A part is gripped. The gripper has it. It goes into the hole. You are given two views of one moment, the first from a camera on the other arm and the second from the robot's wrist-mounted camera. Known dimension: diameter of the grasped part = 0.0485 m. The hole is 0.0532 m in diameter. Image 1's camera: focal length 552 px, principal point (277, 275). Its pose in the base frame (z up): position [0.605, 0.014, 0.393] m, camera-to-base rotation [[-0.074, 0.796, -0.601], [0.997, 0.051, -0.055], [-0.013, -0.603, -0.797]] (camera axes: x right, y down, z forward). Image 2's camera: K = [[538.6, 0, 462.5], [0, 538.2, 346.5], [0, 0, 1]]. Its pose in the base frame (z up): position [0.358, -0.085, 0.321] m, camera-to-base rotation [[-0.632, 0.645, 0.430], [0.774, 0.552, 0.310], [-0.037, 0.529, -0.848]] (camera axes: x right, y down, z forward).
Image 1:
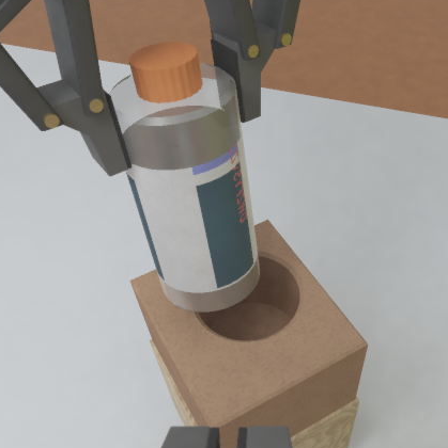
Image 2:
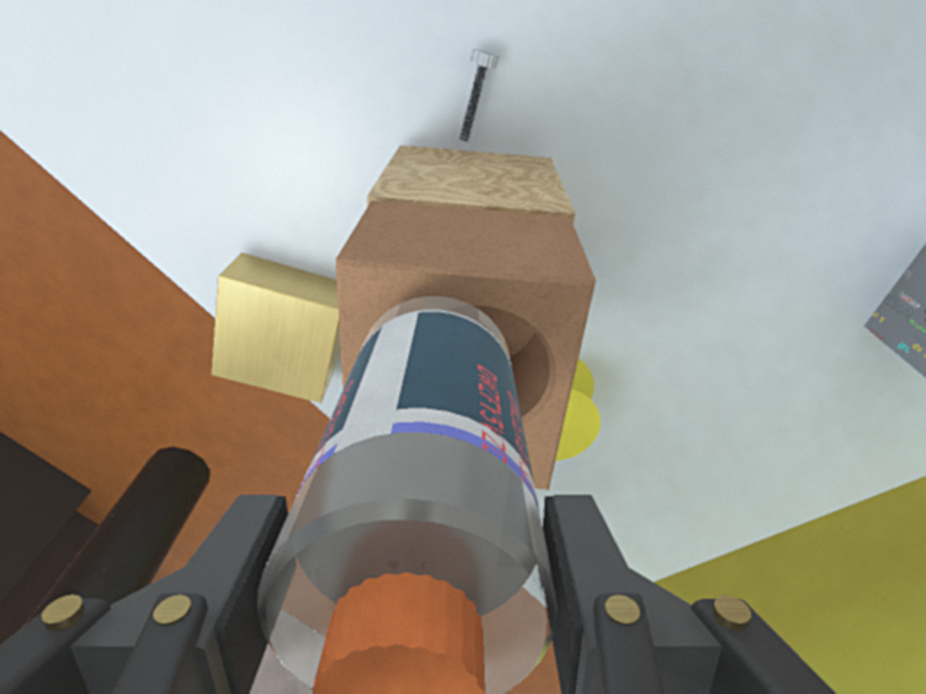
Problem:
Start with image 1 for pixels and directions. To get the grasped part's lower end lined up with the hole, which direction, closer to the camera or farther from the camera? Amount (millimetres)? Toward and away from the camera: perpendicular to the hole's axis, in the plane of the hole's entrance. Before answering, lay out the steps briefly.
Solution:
Image 1: leading end at (211, 278), hole at (247, 293)
Image 2: leading end at (435, 364), hole at (475, 376)
Let g be the gap along the axis, d the offset away from image 1's camera, and s the offset to the right in image 1
s ≈ -16.8 mm
In image 1 it looks 9.3 mm out along the axis: 0.58 g + 0.81 d + 0.04 s = 9.3
In image 2 it looks -3.5 mm out along the axis: 0.58 g - 0.74 d + 0.34 s = -3.5
Solving: g = 10.2 mm, d = 5.0 mm
=> Closer, 5.0 mm

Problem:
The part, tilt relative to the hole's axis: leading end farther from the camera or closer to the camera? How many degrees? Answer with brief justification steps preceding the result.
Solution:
If it were straight, the part would be seen about 37° from end-on
It's seen about 46° from end-on
Its back end leans 46 - 37 = 9° farther from the camera, so its leading end points closer to the camera
=> Closer, 9 degrees

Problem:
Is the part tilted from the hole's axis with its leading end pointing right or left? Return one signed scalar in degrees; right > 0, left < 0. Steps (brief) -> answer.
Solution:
Leading end at (211, 278)
50 mm back along its center line: (193, 196)
If it were straight, that would be at (198, 207)
The difference has a component of 3.8 px left
At about 2.36 px/mm, that's 3.8 / 2.36 = 1.6 mm
Its back end leans asin(1.6 / 50) = 2° that way, so its leading end points right
=> 2

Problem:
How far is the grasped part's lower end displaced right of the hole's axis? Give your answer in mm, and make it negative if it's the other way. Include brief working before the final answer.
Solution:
Leading end at (211, 278), hole at (247, 293)
Gap along the axis ≈ 10.4 mm
Pushed straight in, it lands at (213, 290)
Its miss has a component of 33.2 px left
Scale that way ≈ 1.97 px/mm
Offset = 33.2 / 1.97 = 16.9 mm
=> -16.9
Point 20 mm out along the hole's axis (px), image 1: (245, 269)
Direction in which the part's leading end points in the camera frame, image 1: [0.07, 0.71, 0.70]
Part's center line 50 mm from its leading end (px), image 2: (426, 451)
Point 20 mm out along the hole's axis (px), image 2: (474, 412)
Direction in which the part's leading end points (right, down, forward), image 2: [0.00, -0.39, 0.92]
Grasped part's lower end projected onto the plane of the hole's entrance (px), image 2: (438, 347)

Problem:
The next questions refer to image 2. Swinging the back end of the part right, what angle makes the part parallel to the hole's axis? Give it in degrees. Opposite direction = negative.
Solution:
-1

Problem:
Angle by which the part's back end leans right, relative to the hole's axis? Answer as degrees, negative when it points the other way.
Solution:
1
